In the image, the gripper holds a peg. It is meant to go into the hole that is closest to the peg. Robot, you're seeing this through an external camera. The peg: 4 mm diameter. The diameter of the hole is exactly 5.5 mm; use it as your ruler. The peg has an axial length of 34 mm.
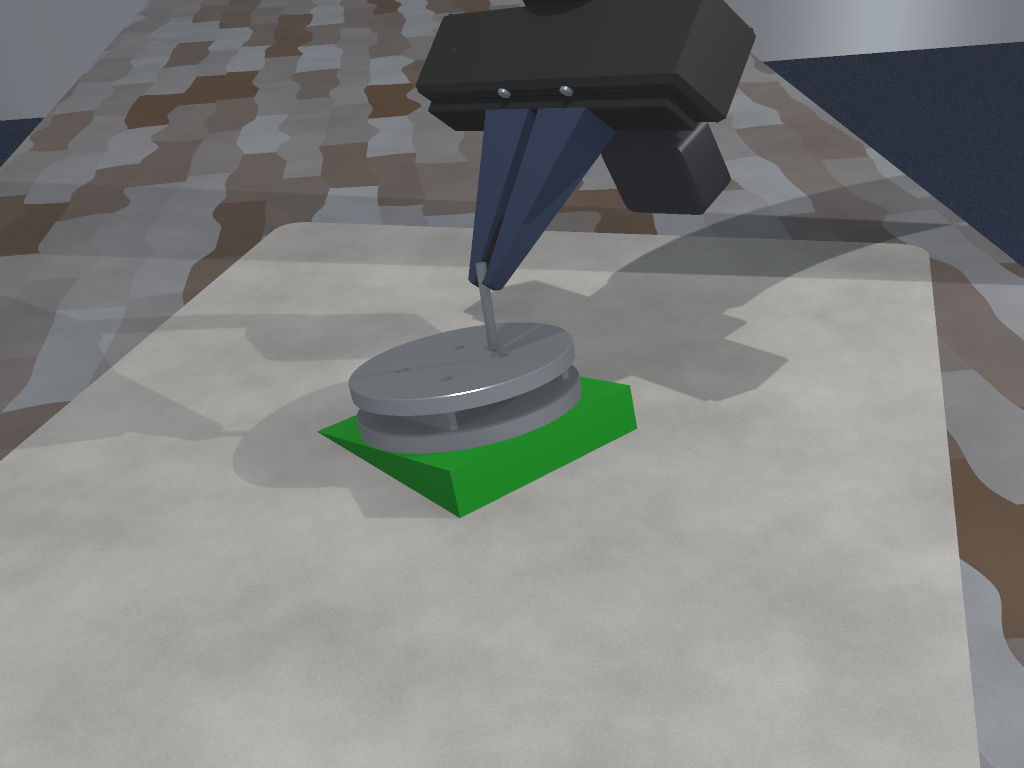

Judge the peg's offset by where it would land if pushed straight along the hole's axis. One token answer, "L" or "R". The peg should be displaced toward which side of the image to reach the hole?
R
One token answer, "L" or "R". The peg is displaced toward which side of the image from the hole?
L
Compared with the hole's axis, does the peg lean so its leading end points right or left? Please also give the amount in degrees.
2.3° left
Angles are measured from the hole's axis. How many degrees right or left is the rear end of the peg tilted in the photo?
2.3° right.
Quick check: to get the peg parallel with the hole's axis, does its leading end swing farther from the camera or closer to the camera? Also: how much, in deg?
3.0° closer
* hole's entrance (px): (501, 355)
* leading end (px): (494, 351)
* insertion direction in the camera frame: [0.18, 0.93, 0.30]
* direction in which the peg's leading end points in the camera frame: [0.14, 0.93, 0.35]
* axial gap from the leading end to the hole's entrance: 2.6 mm
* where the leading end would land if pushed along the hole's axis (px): (495, 357)
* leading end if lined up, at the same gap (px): (500, 348)
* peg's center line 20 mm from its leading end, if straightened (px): (484, 300)
